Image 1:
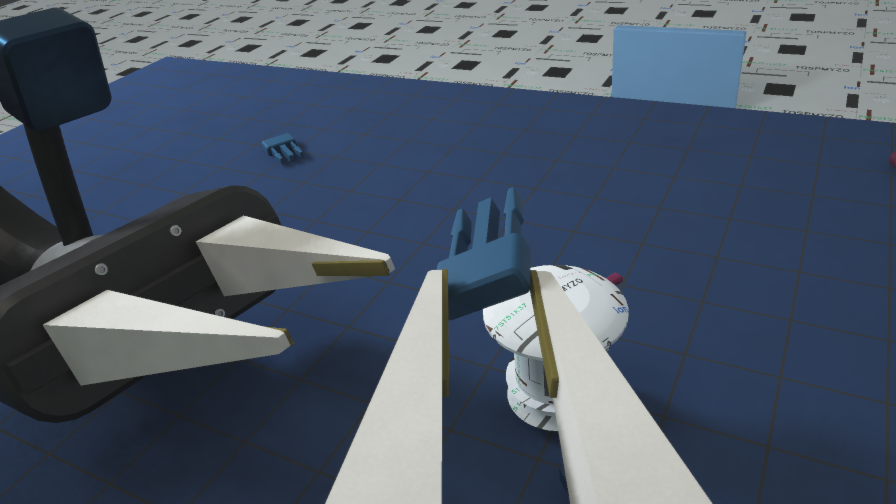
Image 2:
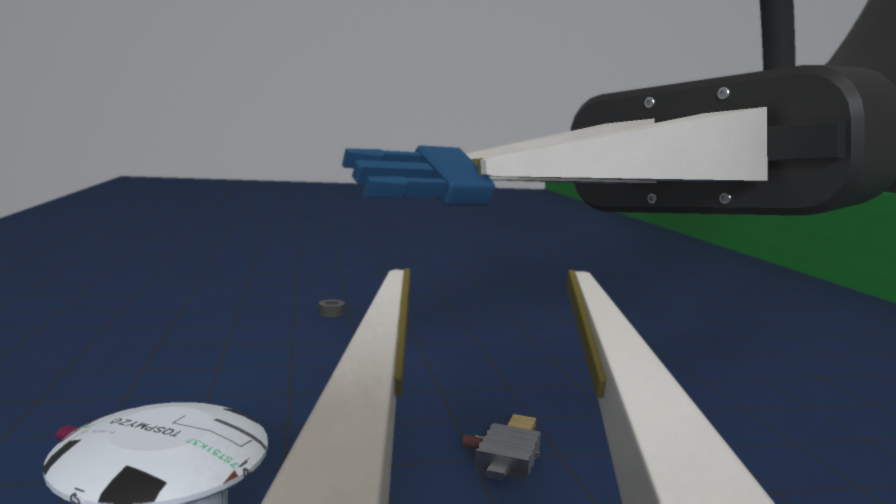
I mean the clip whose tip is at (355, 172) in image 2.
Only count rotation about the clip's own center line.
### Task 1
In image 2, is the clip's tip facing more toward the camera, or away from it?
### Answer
toward
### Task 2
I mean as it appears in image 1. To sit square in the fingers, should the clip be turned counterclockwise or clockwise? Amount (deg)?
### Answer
clockwise, 31 degrees
